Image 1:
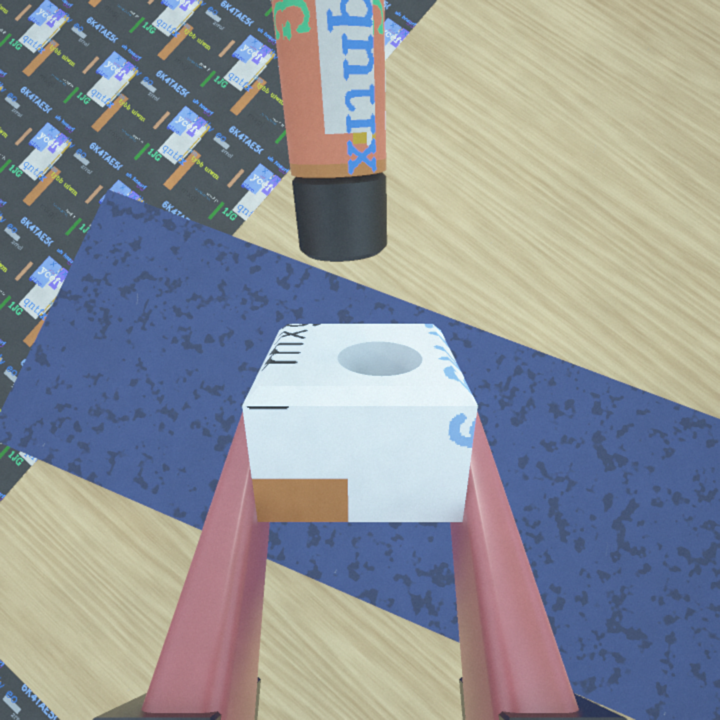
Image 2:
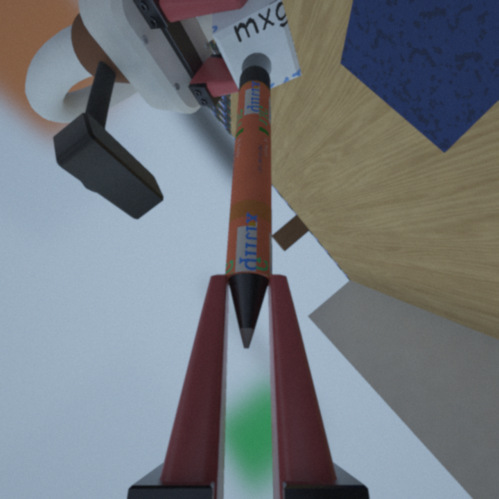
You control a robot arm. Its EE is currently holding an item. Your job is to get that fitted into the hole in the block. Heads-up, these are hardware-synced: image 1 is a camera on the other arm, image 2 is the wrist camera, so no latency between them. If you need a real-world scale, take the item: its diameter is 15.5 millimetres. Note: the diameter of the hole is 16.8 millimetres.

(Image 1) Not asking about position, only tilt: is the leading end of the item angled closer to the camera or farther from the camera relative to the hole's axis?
Farther
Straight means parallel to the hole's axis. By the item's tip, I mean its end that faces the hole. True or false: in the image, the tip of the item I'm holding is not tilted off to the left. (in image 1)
True
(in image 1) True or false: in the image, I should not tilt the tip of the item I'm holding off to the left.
False
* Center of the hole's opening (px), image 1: (379, 357)
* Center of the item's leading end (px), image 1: (343, 250)
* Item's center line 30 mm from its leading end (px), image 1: (330, 41)
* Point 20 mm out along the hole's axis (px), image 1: (381, 254)
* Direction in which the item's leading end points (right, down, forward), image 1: [0.04, 0.87, 0.49]
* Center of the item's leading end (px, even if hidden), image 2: (255, 80)
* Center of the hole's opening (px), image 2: (256, 68)
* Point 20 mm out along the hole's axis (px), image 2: (259, 91)
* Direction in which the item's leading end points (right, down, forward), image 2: [0.03, -0.88, 0.48]
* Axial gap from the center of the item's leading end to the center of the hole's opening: 20.6 mm
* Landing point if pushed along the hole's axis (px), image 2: (252, 56)
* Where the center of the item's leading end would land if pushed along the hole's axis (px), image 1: (345, 357)
